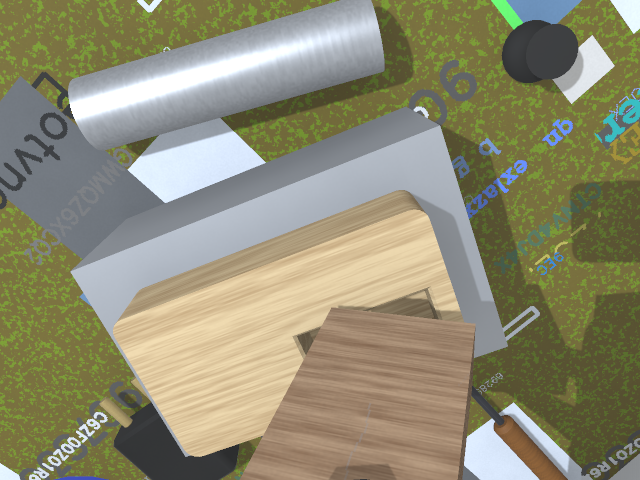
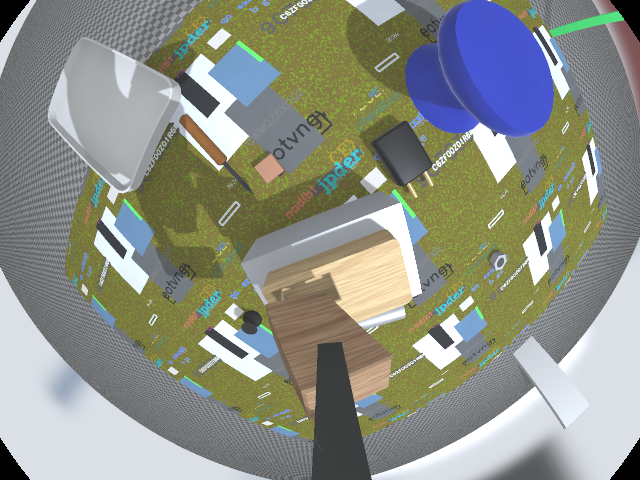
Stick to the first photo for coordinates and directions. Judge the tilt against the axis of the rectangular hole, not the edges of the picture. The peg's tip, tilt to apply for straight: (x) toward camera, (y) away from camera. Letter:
y

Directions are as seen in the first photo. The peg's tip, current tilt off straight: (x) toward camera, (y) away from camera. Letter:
x

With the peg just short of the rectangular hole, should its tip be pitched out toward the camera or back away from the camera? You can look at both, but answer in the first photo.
Back away from the camera

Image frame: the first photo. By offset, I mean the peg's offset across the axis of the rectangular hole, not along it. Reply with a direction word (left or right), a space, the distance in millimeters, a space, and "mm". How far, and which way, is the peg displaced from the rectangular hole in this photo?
right 8 mm

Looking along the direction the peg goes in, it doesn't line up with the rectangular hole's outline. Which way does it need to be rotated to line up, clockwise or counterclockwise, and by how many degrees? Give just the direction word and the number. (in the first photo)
counterclockwise 17

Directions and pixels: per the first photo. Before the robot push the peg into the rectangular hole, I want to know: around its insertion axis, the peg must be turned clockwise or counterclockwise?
Counterclockwise

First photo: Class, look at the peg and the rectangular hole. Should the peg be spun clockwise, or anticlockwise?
anticlockwise

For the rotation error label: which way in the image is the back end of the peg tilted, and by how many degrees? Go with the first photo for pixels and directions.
Left, 22°

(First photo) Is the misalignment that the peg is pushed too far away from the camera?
No

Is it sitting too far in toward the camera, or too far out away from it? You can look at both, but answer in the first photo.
Too far in toward the camera

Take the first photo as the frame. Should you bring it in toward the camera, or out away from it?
Out away from it
